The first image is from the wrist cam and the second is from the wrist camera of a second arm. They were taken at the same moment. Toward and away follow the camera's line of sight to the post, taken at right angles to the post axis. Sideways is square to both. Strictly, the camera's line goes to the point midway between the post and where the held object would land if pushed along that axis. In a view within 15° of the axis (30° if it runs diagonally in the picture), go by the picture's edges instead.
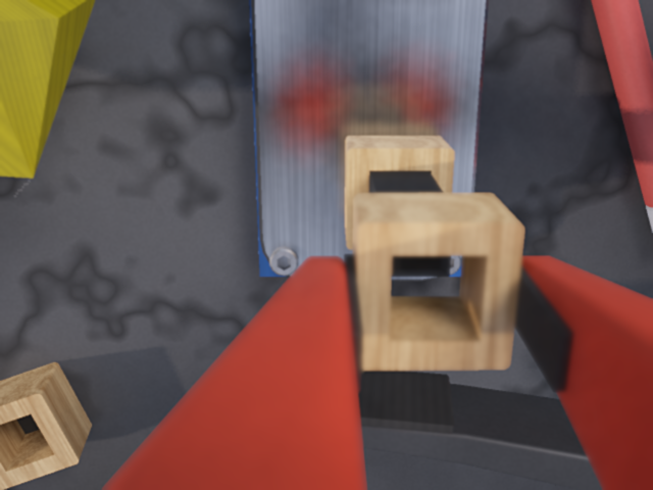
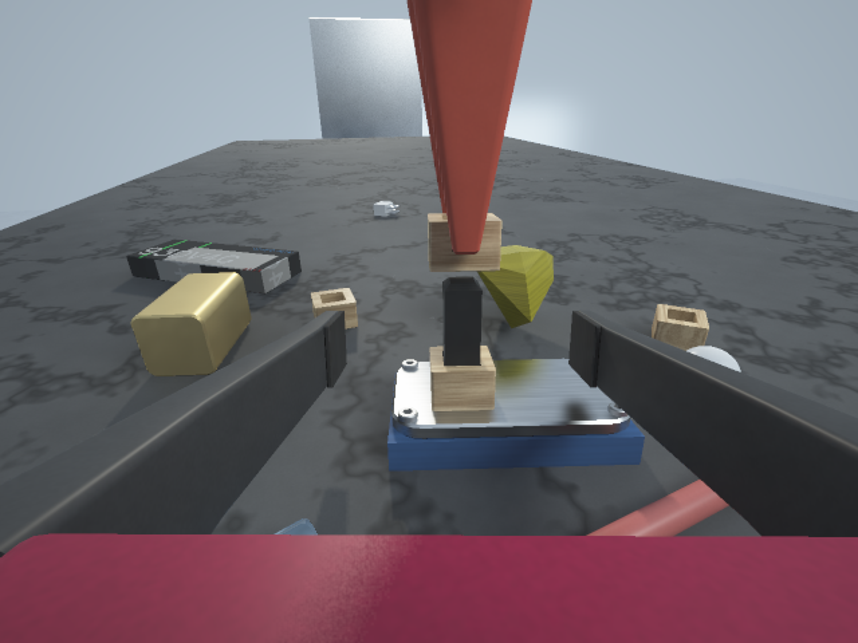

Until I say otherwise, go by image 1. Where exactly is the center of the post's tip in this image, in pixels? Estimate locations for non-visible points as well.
[417, 247]

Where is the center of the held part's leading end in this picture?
[421, 259]

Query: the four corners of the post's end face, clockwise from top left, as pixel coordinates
[393, 224], [443, 224], [440, 270], [392, 270]

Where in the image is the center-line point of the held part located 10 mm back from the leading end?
[432, 286]

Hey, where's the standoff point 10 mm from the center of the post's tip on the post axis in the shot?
[426, 271]

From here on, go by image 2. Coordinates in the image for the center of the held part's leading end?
[461, 263]

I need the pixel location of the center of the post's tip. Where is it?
[461, 279]

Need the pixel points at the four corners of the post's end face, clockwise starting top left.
[448, 277], [472, 276], [475, 282], [450, 283]

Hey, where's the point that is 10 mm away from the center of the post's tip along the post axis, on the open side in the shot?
[462, 248]

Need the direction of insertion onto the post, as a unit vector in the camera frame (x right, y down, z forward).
[0.01, 0.94, 0.34]

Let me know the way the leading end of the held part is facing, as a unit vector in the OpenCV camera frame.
[0.01, 0.94, 0.34]

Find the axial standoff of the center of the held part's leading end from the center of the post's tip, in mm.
5.1 mm

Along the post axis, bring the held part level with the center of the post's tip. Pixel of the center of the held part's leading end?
[461, 279]

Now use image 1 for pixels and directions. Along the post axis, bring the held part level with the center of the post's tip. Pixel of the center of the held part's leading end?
[417, 247]

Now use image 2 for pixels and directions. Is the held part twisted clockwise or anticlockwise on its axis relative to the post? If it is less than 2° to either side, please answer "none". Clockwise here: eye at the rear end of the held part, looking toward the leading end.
none

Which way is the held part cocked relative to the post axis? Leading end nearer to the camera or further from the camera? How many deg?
0°
